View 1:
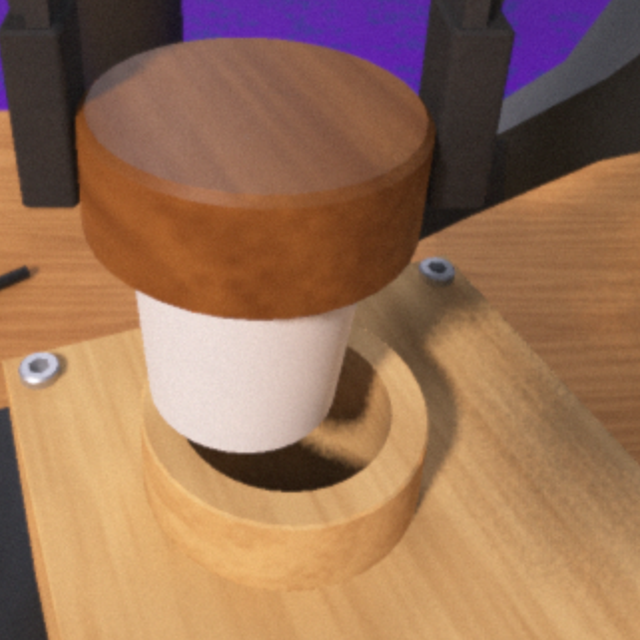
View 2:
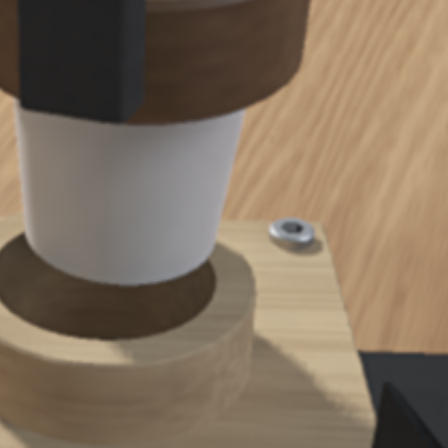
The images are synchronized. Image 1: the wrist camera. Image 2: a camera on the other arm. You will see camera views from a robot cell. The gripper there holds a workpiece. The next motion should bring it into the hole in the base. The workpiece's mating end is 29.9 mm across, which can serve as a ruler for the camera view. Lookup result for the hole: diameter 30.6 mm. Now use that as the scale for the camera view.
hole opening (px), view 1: (283, 401)
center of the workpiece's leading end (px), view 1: (242, 379)
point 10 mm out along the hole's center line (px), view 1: (287, 349)
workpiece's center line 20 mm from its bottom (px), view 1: (247, 265)
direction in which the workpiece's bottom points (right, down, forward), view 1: [-0.03, 0.88, 0.48]
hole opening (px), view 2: (101, 274)
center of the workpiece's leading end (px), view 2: (119, 229)
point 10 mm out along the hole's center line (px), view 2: (102, 212)
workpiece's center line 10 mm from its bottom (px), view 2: (123, 168)
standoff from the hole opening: 3.8 mm
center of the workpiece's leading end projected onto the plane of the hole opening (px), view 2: (118, 253)
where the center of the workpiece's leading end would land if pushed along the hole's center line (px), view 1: (241, 399)
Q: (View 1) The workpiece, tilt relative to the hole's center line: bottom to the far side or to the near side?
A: near side
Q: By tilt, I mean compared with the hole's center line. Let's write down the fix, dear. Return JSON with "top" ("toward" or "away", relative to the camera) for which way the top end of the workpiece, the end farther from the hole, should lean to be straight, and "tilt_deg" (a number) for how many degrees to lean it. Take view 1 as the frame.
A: {"top": "toward", "tilt_deg": 2}
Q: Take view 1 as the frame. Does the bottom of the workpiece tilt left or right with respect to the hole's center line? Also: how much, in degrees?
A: 1 degree left
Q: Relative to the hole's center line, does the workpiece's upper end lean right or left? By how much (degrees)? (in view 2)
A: 1 degree right
